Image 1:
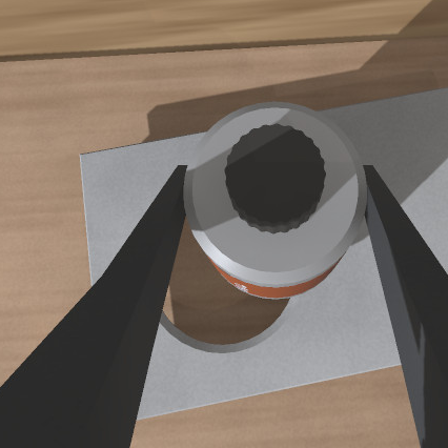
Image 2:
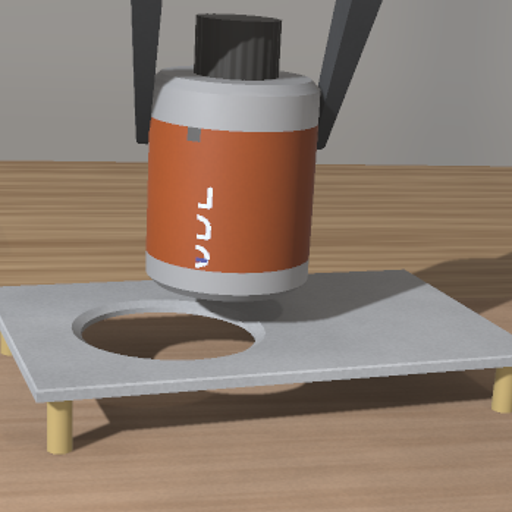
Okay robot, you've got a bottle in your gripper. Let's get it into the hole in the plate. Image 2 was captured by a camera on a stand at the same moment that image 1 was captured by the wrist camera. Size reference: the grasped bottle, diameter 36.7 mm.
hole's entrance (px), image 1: (223, 266)
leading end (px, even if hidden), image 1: (275, 224)
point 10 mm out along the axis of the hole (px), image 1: (221, 262)
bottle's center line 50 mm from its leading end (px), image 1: (275, 181)
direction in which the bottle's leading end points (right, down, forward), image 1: [0.00, 0.37, 0.93]
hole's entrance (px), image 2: (169, 327)
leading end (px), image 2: (226, 280)
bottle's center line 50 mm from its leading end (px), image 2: (237, 55)
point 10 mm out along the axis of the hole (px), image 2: (170, 284)
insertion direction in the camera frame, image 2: [-0.06, 0.95, 0.32]
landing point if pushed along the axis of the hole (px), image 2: (224, 315)
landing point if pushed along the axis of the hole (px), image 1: (275, 229)
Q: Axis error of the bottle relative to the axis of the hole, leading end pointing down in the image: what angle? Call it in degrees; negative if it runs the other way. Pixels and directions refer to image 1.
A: 0
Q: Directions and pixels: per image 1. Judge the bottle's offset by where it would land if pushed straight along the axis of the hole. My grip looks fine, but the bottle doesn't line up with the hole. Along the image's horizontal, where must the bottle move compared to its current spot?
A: To the left of it.
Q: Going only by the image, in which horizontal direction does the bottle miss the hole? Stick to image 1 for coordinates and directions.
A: Rightward
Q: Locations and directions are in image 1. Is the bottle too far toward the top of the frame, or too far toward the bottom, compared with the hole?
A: Too far toward the top
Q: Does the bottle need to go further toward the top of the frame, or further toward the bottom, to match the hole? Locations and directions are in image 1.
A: Further toward the bottom
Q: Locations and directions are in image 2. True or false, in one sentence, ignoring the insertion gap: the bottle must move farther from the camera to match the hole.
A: False, it must not move farther from the camera.
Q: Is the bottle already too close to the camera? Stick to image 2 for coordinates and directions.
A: No
